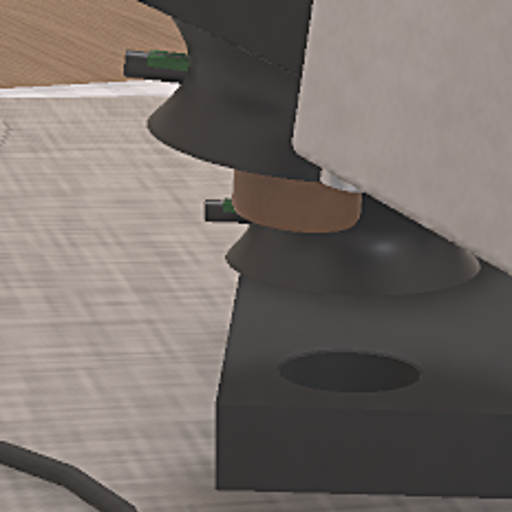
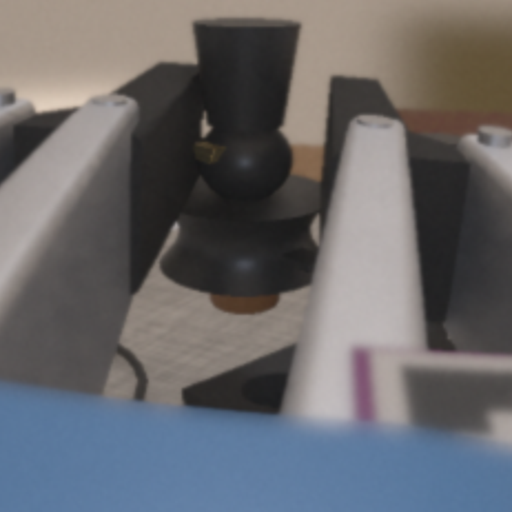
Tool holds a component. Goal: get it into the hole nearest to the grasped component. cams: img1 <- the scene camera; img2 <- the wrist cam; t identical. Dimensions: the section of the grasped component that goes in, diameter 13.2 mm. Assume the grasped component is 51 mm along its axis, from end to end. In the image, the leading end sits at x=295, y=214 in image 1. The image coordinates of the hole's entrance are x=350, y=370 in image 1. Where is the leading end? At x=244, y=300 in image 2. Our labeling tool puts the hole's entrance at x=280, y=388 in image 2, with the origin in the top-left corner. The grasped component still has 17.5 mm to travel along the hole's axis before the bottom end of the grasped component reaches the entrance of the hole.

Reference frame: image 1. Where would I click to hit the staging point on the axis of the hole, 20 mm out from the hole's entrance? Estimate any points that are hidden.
x=354, y=185

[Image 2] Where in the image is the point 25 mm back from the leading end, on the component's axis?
x=244, y=170

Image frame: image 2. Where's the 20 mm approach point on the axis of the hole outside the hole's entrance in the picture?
x=279, y=290

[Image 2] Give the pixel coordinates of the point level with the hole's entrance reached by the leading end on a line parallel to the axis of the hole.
x=247, y=384

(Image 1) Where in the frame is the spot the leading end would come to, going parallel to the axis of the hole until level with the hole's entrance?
x=293, y=377

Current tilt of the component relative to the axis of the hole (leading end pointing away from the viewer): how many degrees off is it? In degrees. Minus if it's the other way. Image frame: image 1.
2

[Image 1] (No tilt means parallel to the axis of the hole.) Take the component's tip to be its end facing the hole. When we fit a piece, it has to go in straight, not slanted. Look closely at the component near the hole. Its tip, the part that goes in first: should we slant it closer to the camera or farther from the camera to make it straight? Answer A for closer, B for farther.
A

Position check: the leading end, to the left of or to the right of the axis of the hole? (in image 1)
left

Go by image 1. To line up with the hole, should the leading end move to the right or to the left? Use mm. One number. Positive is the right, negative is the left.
6.0

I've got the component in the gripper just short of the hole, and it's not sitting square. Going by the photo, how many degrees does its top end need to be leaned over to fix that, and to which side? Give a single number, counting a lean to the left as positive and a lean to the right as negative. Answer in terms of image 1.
4°

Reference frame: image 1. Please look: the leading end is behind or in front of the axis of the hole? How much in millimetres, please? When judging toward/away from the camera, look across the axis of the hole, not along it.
3.1 mm in front

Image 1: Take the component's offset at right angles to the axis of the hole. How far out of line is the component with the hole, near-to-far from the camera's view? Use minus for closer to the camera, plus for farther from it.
-3.1 mm

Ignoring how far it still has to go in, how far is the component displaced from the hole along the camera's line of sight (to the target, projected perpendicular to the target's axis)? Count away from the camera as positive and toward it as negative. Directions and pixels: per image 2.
+2.1 mm

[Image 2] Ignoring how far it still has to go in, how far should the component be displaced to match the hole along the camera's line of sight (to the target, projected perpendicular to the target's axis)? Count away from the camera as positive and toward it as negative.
-2.1 mm
